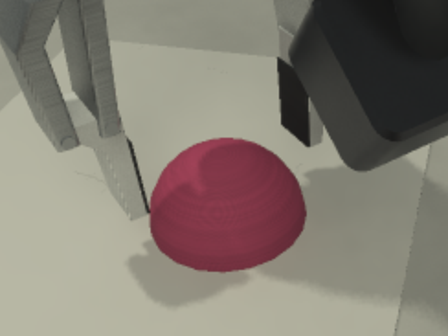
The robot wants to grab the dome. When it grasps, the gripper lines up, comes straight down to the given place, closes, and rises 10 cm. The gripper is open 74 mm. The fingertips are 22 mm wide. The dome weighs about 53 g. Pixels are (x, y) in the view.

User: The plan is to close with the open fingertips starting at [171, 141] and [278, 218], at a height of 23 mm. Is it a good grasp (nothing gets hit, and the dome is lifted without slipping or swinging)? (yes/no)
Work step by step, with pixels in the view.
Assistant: Way in: clear.
The fingers overlap it by 12 mm from their tips.
They meet a corner or a slope.
That's too steep for friction to hold.
Answer: no
